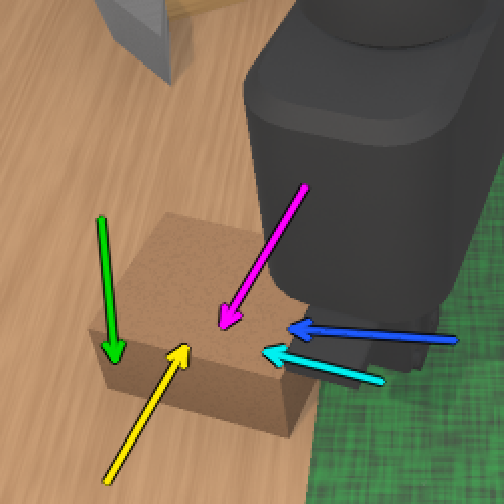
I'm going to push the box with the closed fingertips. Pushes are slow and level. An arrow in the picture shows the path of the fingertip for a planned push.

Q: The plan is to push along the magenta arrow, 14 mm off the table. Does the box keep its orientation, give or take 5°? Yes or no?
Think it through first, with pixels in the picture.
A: The push goes from (305, 187) to (223, 324).
In the picture, it goes mostly down.
The center of mass is at (225, 320).
The push's line passes through the center of mass.
Pushing down, through the center of mass, slides it with almost no turn.
Answer: Yes
